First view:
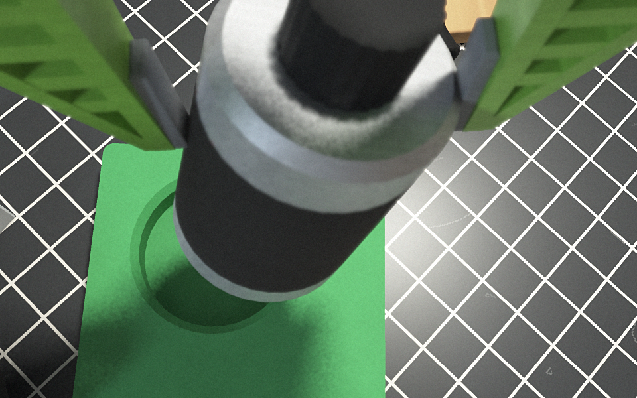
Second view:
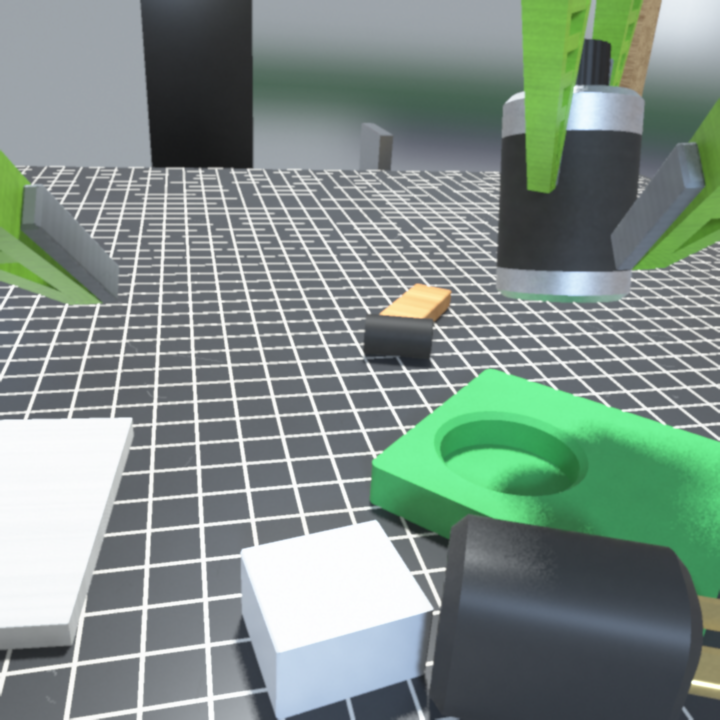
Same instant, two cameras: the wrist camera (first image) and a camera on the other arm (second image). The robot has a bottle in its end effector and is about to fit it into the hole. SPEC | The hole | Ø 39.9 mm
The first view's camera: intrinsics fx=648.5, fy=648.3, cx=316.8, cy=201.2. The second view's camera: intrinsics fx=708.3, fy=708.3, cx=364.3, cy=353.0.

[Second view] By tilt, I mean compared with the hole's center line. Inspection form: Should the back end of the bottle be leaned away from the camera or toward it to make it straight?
The back end should be leaned 14° toward the camera.
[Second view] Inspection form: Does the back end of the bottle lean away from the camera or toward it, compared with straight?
The back end leans 14° away from the camera.
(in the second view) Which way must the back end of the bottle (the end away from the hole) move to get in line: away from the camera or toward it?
Toward it
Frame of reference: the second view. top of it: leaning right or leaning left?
left
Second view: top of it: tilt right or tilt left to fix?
right
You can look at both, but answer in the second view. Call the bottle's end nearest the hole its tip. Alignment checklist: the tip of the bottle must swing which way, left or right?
left
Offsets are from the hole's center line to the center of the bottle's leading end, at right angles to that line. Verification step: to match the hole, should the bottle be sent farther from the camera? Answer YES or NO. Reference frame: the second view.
NO
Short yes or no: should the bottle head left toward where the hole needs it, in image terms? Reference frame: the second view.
Yes
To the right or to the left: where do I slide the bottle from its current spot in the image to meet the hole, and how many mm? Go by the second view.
To the left, 6.2 mm
